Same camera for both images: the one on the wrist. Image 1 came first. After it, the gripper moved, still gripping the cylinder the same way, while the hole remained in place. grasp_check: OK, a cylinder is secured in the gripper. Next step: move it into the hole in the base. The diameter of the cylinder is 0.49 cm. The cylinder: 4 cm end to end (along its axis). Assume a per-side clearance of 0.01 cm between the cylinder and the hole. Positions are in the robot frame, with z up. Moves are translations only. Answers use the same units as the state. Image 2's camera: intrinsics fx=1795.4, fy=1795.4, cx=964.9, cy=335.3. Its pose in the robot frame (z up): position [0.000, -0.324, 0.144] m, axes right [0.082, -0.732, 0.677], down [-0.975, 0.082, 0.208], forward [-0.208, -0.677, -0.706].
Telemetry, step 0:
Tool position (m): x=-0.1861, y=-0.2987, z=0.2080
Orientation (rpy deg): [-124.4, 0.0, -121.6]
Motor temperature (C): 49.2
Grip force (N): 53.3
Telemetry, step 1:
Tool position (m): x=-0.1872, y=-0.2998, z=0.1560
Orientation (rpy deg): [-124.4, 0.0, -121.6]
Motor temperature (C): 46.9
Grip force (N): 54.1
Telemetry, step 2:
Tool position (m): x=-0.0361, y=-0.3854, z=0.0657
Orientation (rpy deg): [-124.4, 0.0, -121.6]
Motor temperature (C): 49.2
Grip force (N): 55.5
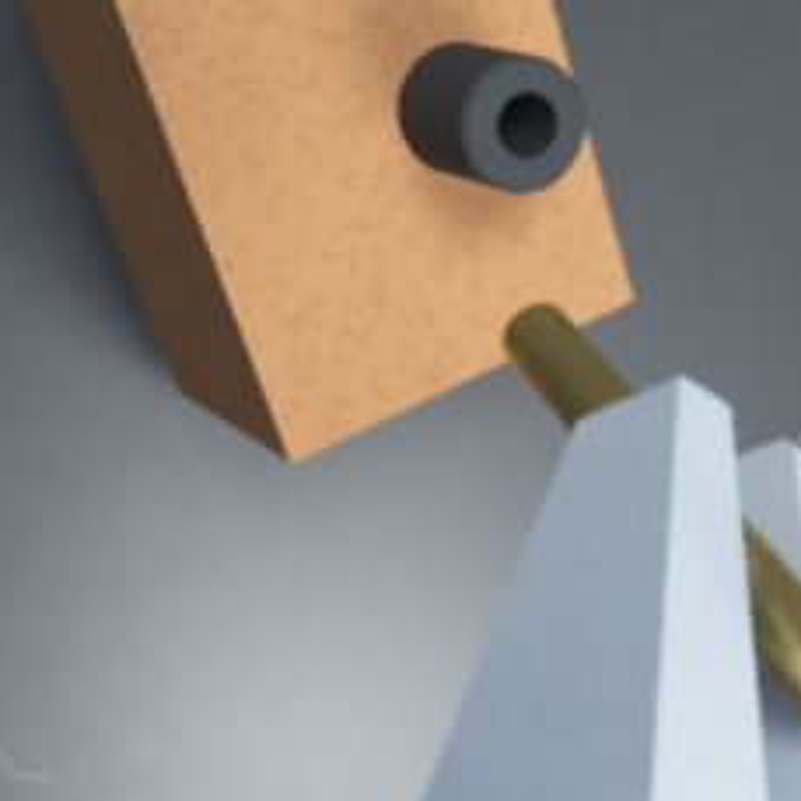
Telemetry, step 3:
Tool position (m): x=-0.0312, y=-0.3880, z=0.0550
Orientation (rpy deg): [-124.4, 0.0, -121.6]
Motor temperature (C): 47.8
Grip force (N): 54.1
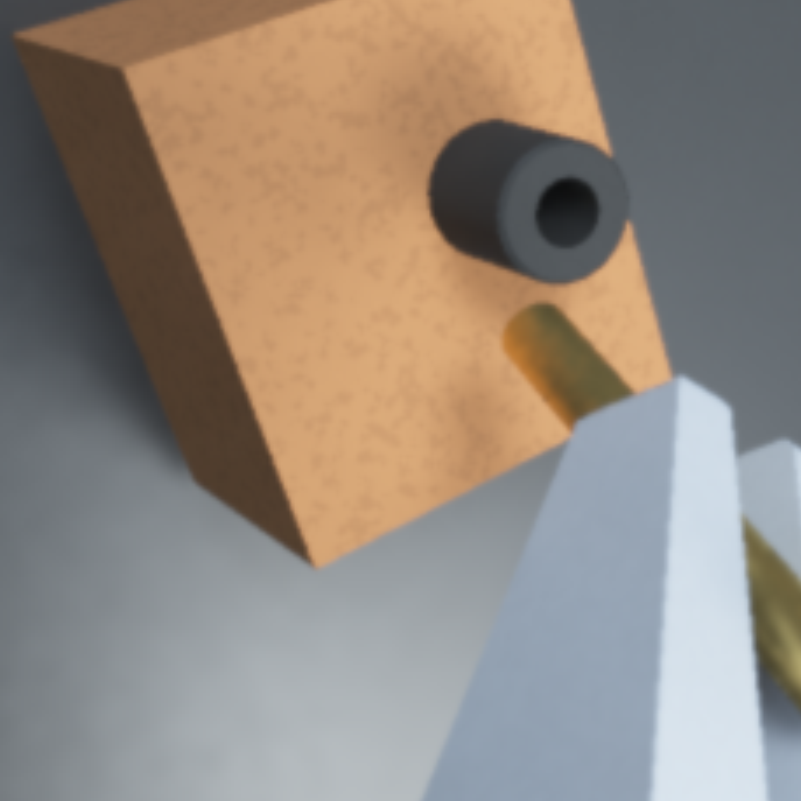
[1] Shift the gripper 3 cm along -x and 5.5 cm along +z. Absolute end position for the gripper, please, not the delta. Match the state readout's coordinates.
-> x=-0.0612, y=-0.3880, z=0.1100
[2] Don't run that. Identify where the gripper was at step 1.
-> x=-0.1872, y=-0.2998, z=0.1560
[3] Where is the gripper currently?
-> x=-0.0312, y=-0.3880, z=0.0550
